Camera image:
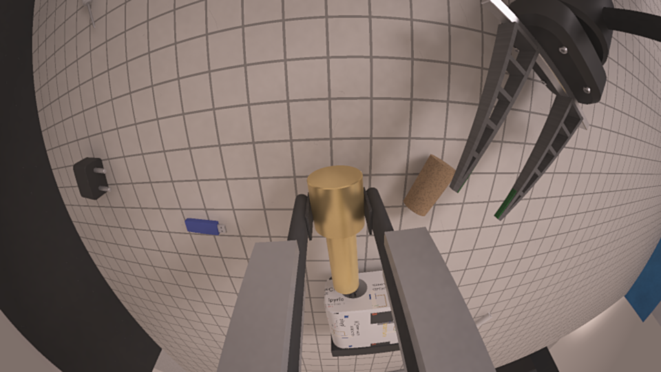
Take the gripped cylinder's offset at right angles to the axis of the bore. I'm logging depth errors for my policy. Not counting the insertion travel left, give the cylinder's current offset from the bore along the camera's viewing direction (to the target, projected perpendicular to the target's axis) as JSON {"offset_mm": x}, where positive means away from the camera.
{"offset_mm": -2.0}
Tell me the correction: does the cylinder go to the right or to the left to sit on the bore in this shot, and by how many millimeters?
To the right, 5.5 millimeters
